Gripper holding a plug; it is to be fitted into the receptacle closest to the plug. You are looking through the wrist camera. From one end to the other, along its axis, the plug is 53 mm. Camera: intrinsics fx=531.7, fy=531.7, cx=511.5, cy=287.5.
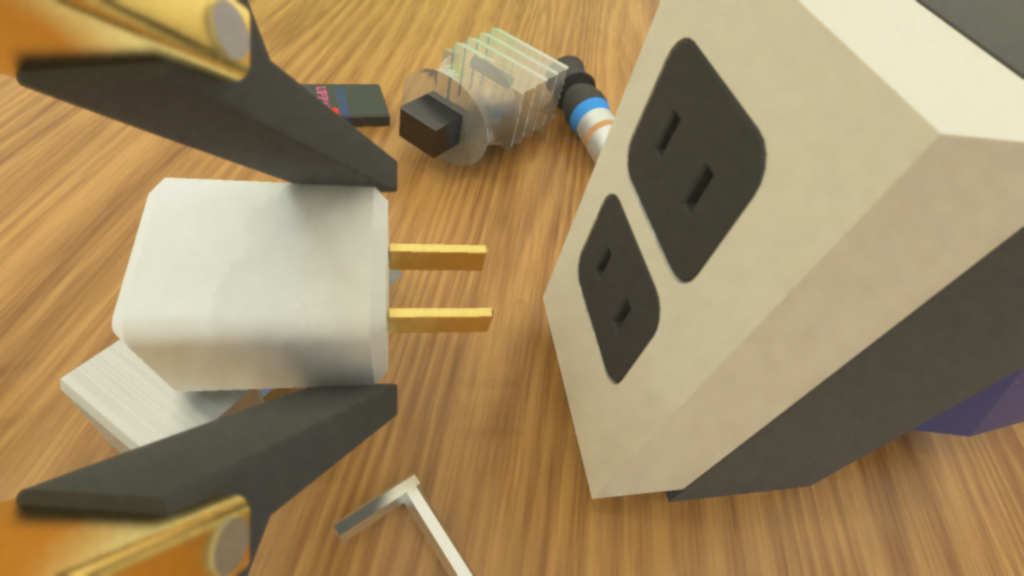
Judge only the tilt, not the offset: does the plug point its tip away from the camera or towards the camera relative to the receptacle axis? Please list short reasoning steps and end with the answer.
If it were straight, the plug would be seen about 78° from end-on
It's seen about 81° from end-on
Its back end leans 81 - 78 = 3° away from the camera, so its tip points towards the camera
Final answer: Towards

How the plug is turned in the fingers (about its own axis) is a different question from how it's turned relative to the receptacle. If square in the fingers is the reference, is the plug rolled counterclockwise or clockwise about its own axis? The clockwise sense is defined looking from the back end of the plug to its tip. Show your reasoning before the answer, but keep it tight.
Across its tip, its midline runs from (485, 255) to (491, 324)
Square in the fingers, that would run from (488, 248) to (488, 328)
So it's rolled about 30° counterclockwise
Final answer: Counterclockwise

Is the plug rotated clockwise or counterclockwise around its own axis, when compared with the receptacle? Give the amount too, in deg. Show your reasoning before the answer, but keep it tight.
Across its tip, its midline runs from (485, 255) to (491, 324)
Matched to the receptacle, that would run from (484, 258) to (492, 320)
So it's rolled about 9° clockwise
Final answer: Clockwise, 9°
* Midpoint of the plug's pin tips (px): (488, 288)
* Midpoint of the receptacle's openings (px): (611, 288)
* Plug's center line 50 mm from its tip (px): (178, 287)
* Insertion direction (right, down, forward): [0.97, 0.00, 0.26]
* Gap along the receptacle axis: 24.0 mm
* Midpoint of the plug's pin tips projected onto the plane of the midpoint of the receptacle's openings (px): (611, 288)
